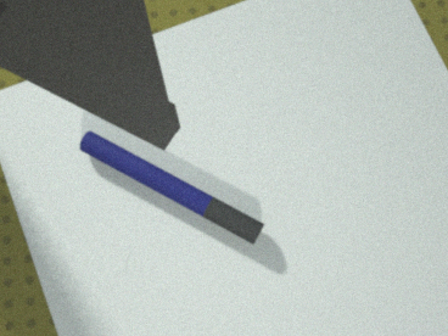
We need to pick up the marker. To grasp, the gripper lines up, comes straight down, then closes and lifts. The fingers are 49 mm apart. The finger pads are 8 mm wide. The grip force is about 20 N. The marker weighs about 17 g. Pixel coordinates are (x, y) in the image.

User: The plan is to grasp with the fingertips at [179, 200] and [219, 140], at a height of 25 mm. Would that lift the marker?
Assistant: No.
